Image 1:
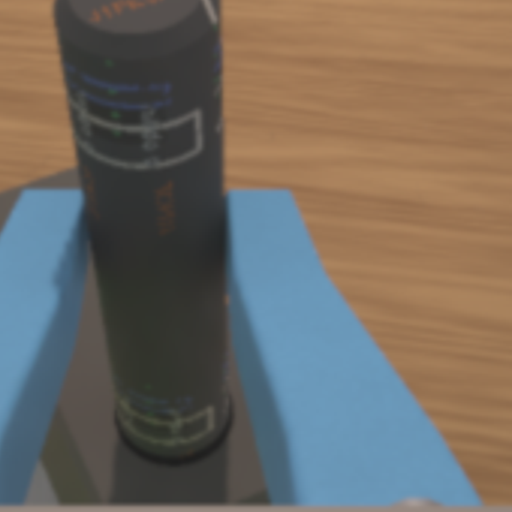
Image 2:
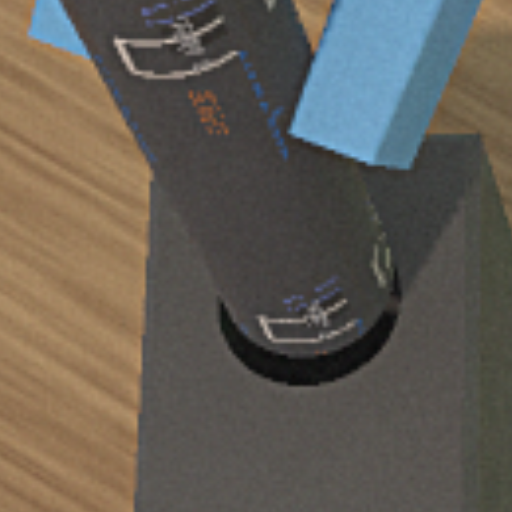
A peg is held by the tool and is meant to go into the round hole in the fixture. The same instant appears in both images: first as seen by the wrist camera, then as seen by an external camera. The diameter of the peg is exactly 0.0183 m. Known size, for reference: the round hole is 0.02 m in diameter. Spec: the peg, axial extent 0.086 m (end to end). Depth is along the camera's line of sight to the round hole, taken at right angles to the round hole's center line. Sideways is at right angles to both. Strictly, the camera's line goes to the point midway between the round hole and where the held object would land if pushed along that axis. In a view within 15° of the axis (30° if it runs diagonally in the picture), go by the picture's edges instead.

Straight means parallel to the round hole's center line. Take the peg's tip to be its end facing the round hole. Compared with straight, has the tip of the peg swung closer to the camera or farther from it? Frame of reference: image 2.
farther

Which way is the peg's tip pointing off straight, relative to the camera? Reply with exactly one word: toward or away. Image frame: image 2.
away

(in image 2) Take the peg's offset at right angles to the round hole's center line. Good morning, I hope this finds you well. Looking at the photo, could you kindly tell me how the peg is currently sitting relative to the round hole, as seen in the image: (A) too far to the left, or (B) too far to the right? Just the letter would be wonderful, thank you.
B

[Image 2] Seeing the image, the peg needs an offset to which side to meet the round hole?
The left

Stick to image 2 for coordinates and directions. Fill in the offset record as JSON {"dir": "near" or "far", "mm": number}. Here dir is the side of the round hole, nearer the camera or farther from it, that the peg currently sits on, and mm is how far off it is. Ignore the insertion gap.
{"dir": "far", "mm": 0.8}
